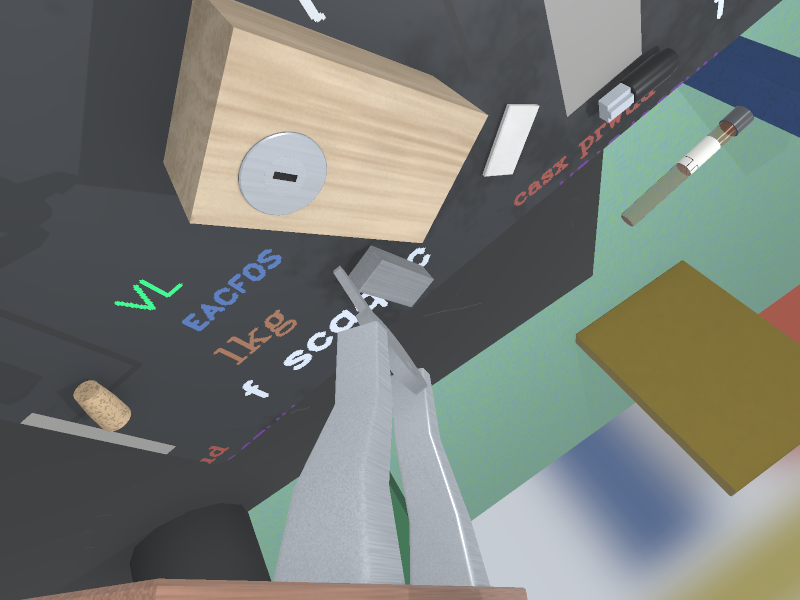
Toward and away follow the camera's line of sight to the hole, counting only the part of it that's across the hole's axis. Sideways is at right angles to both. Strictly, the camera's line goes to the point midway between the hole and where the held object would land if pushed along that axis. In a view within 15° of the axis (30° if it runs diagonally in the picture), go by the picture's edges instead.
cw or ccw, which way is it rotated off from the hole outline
cw
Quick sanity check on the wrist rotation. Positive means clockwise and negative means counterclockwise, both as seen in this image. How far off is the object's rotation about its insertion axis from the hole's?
36.9°
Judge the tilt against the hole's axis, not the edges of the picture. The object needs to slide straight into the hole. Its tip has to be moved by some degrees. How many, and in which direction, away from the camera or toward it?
2.6 degrees, away from the camera.
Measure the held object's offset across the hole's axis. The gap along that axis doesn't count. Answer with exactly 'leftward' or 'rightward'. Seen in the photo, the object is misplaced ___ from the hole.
leftward
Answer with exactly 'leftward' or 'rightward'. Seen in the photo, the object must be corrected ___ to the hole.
rightward
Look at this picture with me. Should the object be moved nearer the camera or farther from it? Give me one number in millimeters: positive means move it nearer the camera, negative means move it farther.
+5 mm
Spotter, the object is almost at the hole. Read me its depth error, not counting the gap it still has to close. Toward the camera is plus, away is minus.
-5 mm
